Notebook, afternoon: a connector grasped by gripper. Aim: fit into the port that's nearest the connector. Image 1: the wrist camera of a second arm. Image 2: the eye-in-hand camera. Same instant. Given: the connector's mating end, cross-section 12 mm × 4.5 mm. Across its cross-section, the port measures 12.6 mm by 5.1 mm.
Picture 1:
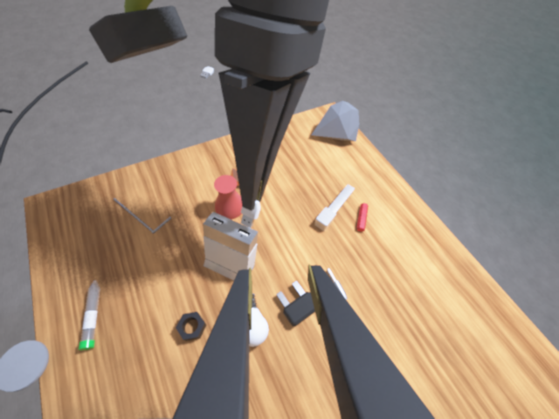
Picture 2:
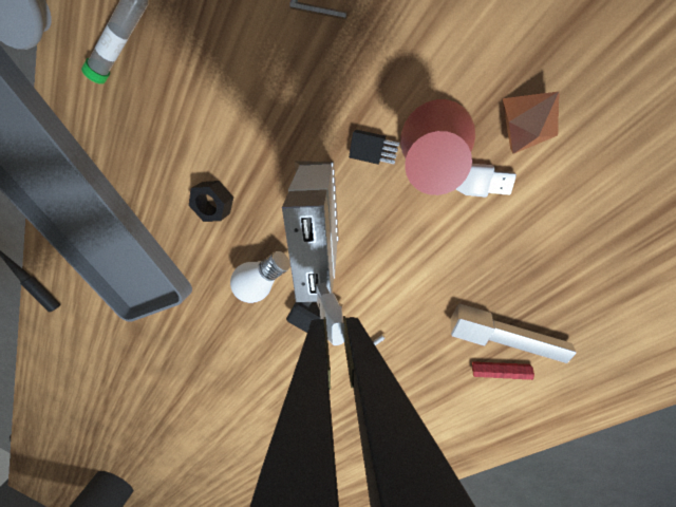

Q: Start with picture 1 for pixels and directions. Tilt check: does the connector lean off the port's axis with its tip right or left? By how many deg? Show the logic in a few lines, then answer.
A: Tip at [246, 224]
10 mm back along its center line: [248, 216]
If it were straight, that would be at [247, 218]
The difference has a component of 1.5 px right
At about 1.01 px/mm, that's 1.5 / 1.01 = 1.5 mm
Its rear end leans asin(1.5 / 10) = 9° that way, so its tip points left
Answer: 9° left
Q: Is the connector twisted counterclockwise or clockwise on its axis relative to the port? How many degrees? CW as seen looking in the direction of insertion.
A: 3° clockwise
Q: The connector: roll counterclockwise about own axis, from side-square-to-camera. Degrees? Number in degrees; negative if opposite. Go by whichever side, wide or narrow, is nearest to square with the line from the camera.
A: -21
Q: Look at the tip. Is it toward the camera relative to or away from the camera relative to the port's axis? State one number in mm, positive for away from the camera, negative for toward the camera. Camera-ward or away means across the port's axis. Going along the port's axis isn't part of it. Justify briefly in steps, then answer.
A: Picture 1: tip at [246, 224], port at [244, 232]
Picture 2: tip at [320, 292], port at [313, 283]
Let g be the gap along the axis, d the offset away from picture 1's camera, and s the offset to the right in picture 1
s ≈ 2.0 mm
In picture 1 it looks 7.8 mm out along the axis: 0.61 g + 0.79 d = 7.8
In picture 2 it looks 3.9 mm out along the axis: 0.59 g - 0.49 d + 0.64 s = 3.9
Solving: g = 7.7 mm, d = 3.9 mm
Answer: 3.9
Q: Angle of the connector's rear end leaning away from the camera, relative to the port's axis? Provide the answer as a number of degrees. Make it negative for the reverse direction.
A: 17
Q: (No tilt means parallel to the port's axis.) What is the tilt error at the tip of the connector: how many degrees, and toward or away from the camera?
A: 17° toward the camera
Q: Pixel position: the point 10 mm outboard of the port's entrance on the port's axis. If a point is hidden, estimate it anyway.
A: [244, 226]
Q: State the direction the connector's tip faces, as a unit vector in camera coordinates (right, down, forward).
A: [-0.28, 0.83, 0.49]
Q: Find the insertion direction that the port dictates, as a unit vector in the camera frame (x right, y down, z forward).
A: [-0.14, 0.66, 0.73]
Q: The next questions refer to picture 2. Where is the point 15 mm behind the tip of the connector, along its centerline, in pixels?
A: [329, 312]
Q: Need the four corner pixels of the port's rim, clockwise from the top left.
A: [307, 273], [317, 273], [319, 293], [309, 293]
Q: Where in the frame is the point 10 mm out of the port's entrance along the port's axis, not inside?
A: [311, 295]
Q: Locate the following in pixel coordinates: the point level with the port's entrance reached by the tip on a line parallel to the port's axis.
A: [322, 283]
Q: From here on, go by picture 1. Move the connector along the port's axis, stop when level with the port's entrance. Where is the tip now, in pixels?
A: [246, 229]
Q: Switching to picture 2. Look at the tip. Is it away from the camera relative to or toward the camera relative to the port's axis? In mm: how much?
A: 0.7 mm toward
